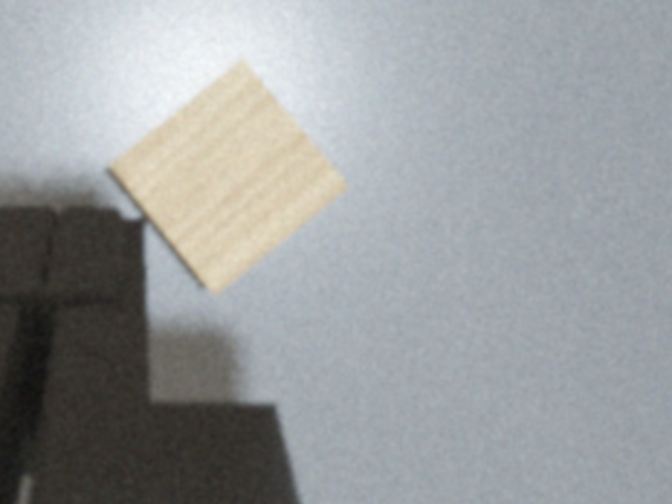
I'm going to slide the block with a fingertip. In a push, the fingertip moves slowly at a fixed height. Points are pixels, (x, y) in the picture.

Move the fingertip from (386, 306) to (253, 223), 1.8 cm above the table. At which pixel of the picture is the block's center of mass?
(224, 174)

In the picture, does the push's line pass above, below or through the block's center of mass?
Below it

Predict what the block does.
It slides, and turns clockwise by about 15° (seen from above).
